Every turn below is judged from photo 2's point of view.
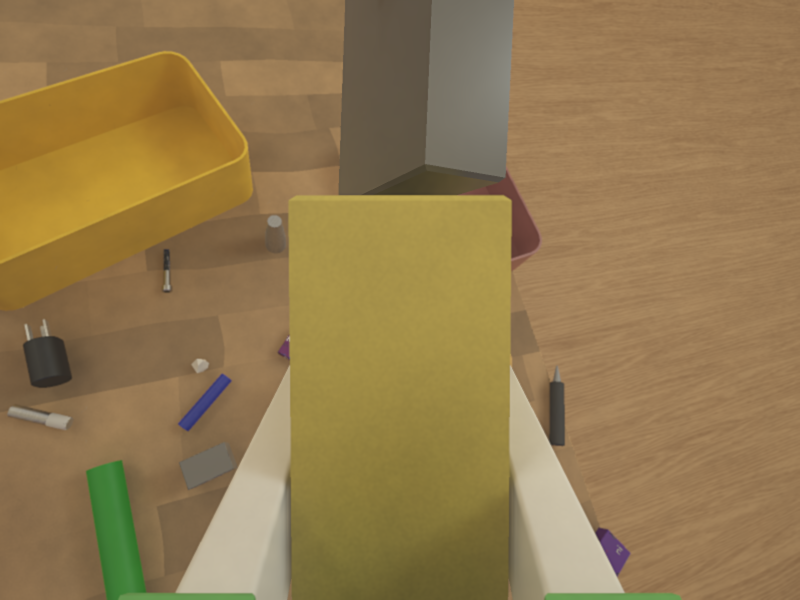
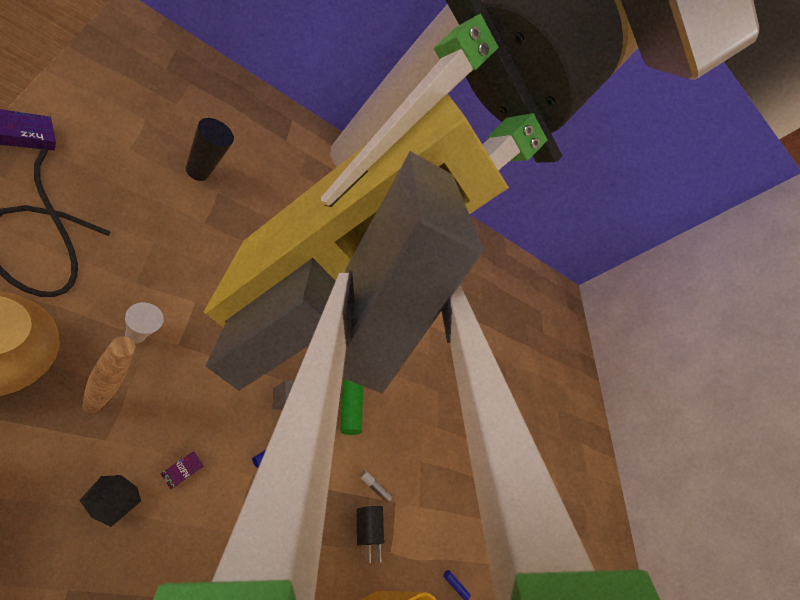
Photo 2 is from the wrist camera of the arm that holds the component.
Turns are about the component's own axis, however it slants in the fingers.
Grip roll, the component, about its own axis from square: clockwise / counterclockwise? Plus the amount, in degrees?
30° clockwise
